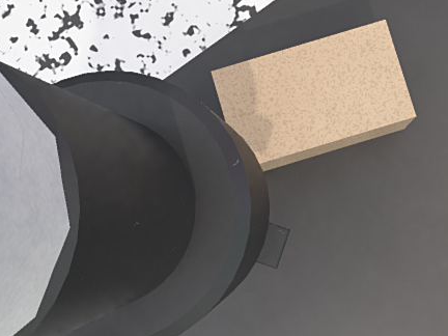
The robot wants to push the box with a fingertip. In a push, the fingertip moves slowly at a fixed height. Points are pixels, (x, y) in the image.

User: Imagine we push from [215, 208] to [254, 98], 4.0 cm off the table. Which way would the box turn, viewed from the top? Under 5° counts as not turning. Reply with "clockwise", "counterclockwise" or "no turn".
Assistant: clockwise
